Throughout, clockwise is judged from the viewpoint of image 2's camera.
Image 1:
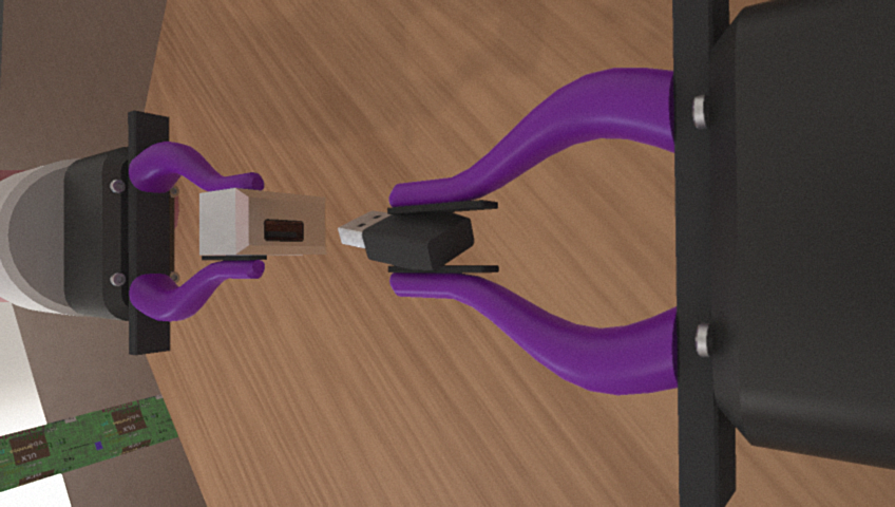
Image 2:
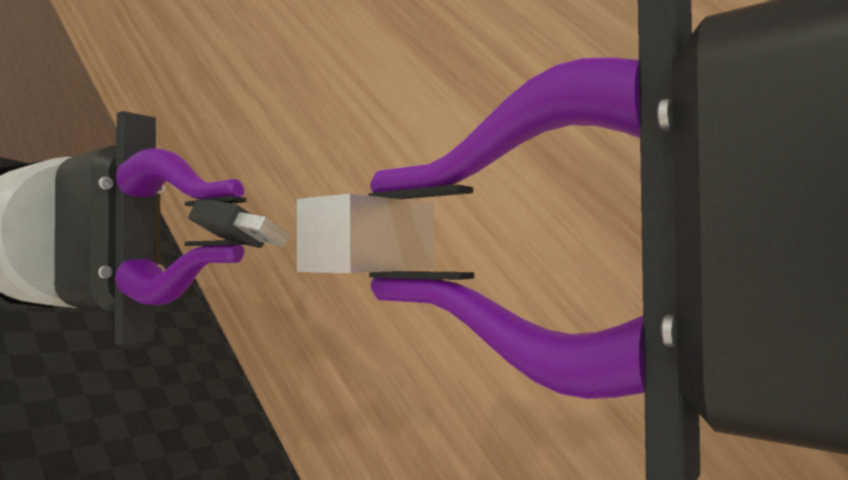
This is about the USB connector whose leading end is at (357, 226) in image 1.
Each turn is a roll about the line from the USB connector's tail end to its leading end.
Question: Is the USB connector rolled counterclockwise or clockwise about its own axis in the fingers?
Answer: Clockwise

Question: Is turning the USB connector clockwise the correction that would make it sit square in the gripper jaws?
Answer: No
